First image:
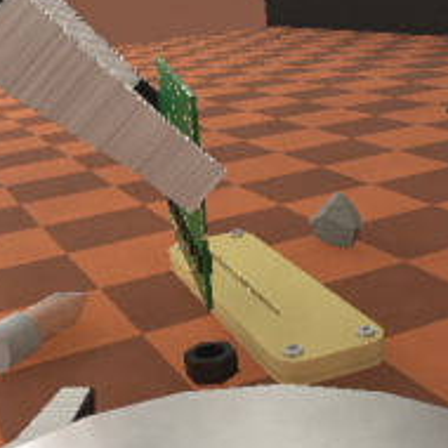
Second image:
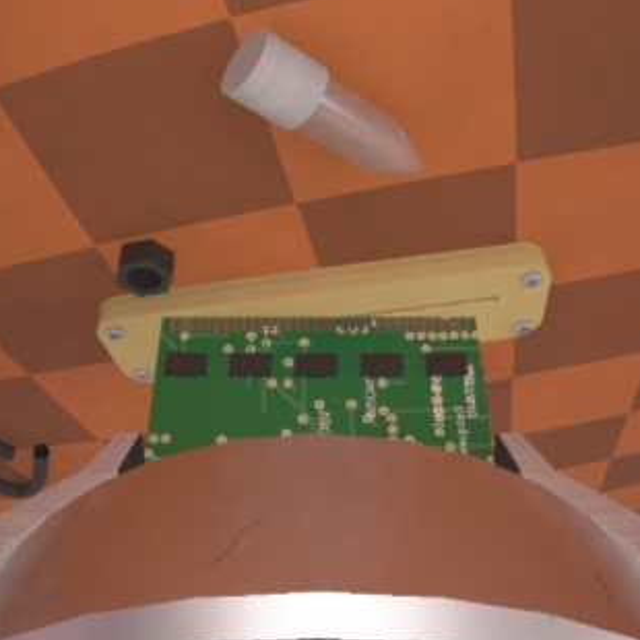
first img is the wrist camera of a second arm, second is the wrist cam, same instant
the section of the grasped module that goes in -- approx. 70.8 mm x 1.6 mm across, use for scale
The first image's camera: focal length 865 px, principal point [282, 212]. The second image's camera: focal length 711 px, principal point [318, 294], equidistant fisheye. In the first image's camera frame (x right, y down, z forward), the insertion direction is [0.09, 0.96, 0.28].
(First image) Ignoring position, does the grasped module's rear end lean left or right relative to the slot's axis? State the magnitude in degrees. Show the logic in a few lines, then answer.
Leading end at [189, 263]
50 mm back along its center line: [175, 106]
If it were straight, that would be at [169, 105]
The difference has a component of 6.7 px right
At about 3.42 px/mm, that's 6.7 / 3.42 = 2.0 mm
Its rear end leans asin(2.0 / 50) = 2° that way, so its leading end points left
Final answer: Right, 2°
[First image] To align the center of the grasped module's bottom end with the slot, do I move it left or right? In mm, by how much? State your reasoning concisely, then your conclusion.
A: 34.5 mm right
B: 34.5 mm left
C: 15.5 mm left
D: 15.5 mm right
Leading end at [189, 263], slot at [240, 277]
Gap along the axis ≈ 11.6 mm
Pushed straight in, it lands at [194, 298]
Its miss has a component of 47.9 px left
Scale that way ≈ 3.1 px/mm
Offset = 47.9 / 3.1 = 15.5 mm
Final answer: D
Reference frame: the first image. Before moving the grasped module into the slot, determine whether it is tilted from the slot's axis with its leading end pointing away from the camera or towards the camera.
Away
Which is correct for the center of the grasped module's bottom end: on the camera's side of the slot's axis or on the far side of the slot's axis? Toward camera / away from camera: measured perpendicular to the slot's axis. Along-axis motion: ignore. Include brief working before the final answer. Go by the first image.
The first image: leading end at [189, 263], slot at [240, 277]
The second image: leading end at [318, 318], slot at [358, 317]
Let g be the gap along the axis, d the offset away from the first image's camera, and s the offset to the right in the first image
s ≈ -15.5 mm
In the first image it looks 6.1 mm out along the axis: 0.94 g + 0.35 d + 0.01 s = 6.1
In the second image it looks -8.9 mm across the axis (right is positive): 0.97 d - 0.25 s = -8.9
Solving: g = 11.6 mm, d = -13.2 mm
Final answer: Camera's side
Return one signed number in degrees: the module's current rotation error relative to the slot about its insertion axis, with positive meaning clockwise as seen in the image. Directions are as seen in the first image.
8
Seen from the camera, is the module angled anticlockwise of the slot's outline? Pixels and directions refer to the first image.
No
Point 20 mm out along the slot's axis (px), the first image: [233, 220]
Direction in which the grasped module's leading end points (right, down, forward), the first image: [0.05, 0.94, 0.33]
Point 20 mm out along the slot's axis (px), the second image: [366, 386]
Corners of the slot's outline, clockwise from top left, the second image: [225, 331], [492, 297], [491, 301], [227, 335]
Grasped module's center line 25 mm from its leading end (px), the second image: [318, 420]
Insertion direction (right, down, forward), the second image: [-0.06, -0.80, 0.59]
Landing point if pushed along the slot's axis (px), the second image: [315, 277]
